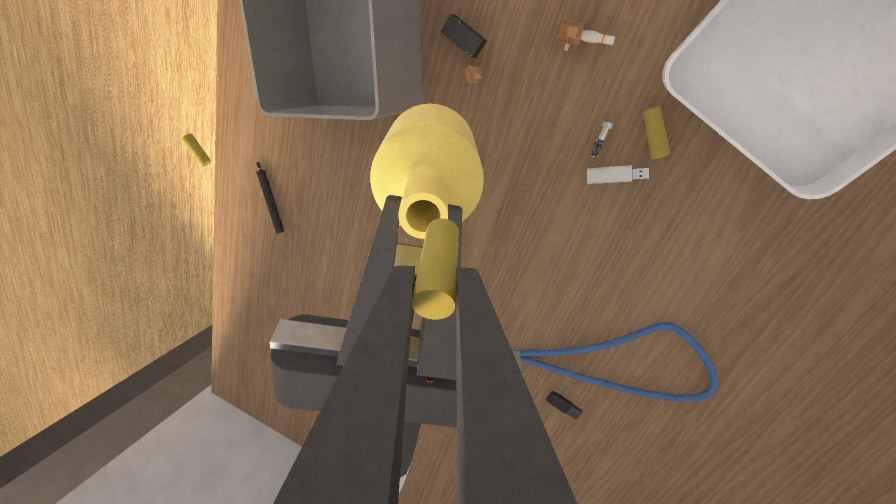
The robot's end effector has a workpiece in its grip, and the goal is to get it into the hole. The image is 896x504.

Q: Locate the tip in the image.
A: [442, 231]
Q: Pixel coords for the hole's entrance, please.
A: [423, 216]
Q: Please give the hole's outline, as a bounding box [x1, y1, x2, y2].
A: [405, 199, 440, 232]
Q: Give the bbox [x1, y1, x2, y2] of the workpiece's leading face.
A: [426, 218, 458, 243]
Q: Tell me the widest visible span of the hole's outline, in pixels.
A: 35
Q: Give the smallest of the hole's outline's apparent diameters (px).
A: 32
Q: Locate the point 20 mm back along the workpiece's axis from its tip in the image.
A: [437, 269]
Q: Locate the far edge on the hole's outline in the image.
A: [422, 232]
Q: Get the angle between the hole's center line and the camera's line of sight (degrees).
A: 22
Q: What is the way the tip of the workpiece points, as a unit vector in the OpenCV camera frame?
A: [0.07, -0.66, 0.75]
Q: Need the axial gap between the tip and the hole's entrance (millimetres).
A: 12.9
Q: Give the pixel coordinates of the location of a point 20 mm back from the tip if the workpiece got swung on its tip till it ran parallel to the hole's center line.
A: [442, 256]
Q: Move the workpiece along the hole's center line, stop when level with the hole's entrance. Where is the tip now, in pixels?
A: [442, 218]
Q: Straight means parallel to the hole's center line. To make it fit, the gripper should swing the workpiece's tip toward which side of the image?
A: Left
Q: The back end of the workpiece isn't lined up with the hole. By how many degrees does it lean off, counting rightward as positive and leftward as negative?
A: -4°
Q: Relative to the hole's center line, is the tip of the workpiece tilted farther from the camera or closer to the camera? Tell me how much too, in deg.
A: 15° closer
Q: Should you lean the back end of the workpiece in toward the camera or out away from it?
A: toward
